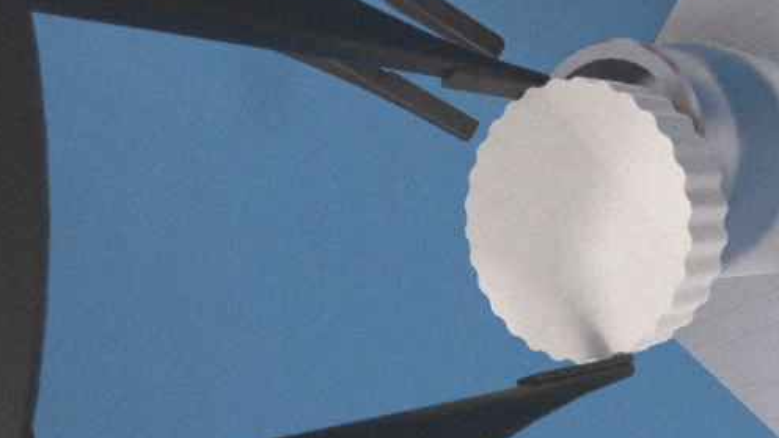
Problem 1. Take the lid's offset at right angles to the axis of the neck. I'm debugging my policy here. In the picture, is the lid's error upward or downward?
Downward

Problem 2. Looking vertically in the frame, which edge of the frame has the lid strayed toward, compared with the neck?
The bottom edge

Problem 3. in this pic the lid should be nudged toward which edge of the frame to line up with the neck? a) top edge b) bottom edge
a

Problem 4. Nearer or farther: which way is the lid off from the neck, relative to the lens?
Nearer

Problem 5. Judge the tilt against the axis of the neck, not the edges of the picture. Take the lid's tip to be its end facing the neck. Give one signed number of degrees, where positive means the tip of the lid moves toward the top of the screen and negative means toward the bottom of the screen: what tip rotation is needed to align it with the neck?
-2.7
